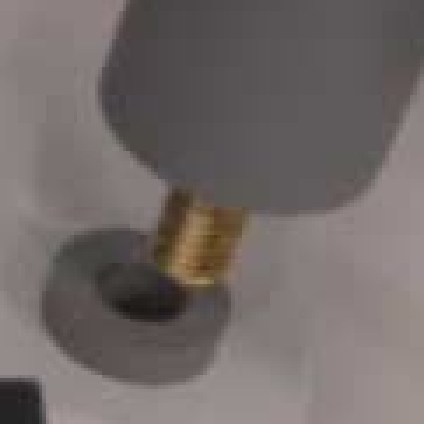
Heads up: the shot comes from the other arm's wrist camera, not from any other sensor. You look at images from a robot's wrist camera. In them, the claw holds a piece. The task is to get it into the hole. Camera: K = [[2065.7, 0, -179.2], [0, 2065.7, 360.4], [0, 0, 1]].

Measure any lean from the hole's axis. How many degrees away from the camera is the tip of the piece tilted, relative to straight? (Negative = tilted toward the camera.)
3°

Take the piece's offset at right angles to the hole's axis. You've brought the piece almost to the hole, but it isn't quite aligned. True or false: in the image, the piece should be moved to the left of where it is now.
True

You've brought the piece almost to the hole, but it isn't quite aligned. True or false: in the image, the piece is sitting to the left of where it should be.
False

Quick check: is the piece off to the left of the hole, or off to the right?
It's off to the right.

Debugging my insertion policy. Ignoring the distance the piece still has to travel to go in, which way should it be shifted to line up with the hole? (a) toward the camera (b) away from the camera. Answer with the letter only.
b
